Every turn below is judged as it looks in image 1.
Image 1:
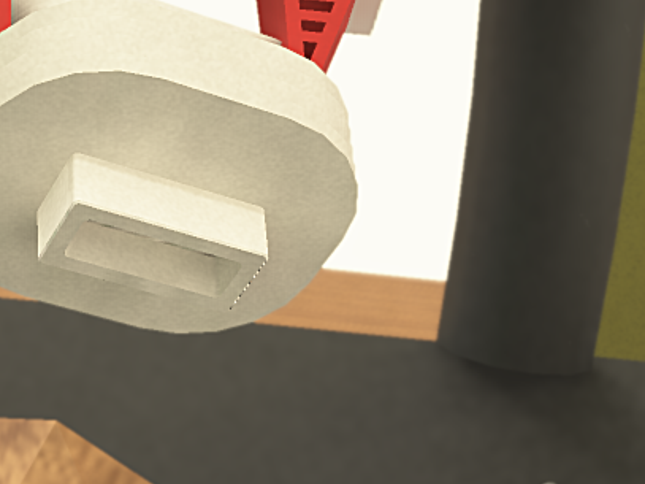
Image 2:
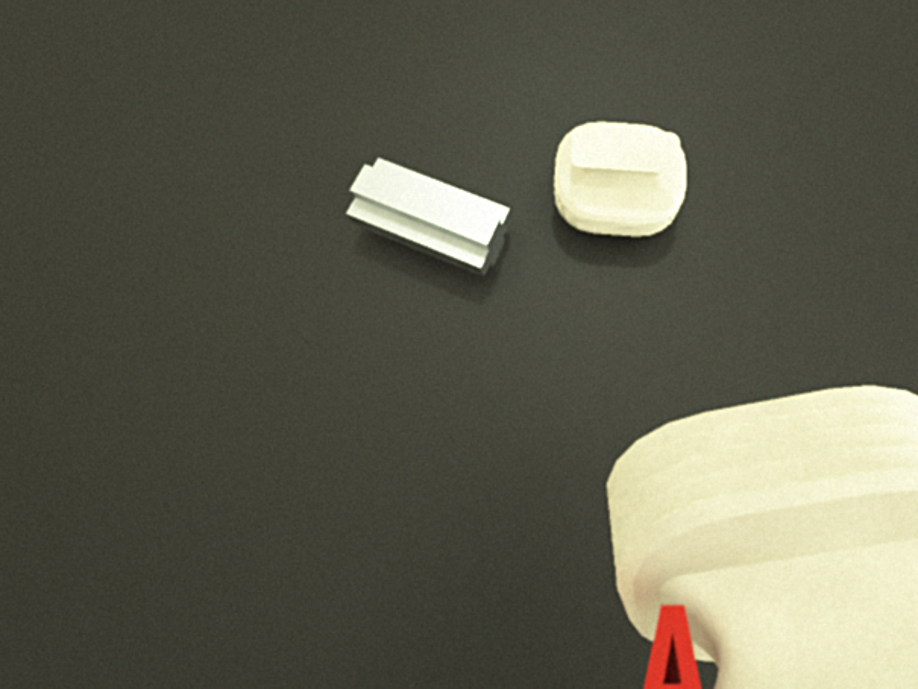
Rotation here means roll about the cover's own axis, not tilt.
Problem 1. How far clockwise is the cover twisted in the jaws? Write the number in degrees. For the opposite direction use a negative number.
15.2
